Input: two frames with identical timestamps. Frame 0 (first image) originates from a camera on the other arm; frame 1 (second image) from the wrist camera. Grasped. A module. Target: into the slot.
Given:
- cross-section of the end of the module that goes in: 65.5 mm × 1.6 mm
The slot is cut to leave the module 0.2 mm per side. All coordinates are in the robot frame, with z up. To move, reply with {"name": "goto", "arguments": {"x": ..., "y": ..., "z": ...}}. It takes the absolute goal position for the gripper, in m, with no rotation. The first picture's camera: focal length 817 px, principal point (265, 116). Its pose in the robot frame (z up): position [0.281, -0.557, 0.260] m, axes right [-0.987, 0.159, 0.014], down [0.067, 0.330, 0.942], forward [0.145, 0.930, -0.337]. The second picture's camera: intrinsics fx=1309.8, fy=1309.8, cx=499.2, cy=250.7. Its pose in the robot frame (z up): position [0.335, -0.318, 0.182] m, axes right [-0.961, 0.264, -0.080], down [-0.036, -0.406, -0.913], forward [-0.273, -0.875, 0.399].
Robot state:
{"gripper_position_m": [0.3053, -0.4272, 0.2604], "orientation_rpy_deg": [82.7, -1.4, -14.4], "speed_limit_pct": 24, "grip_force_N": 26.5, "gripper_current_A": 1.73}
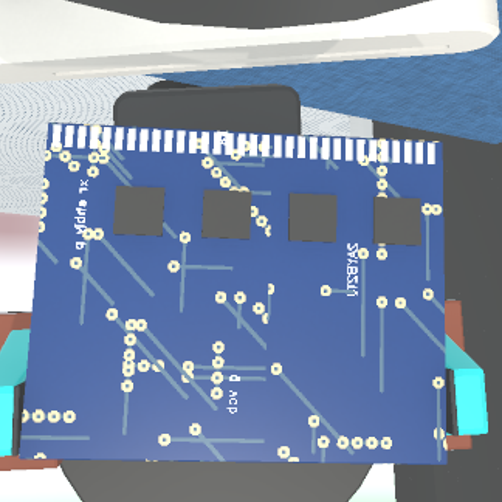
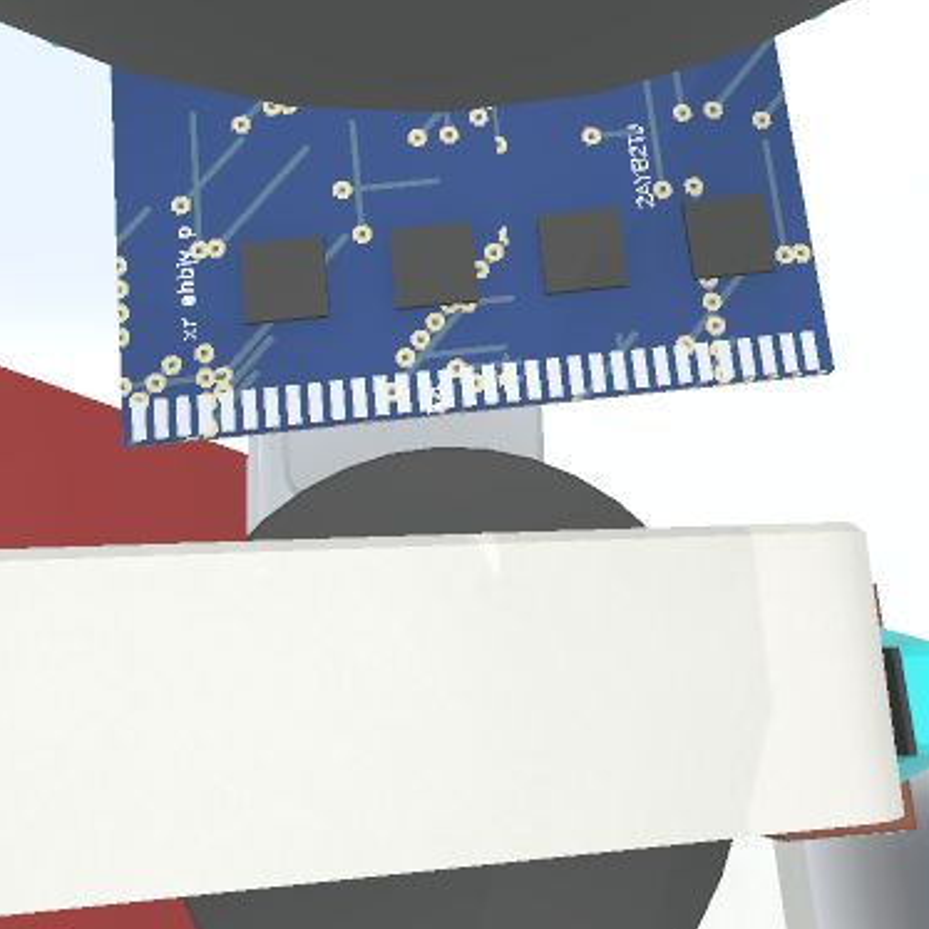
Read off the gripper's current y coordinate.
-0.4272

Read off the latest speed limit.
24%
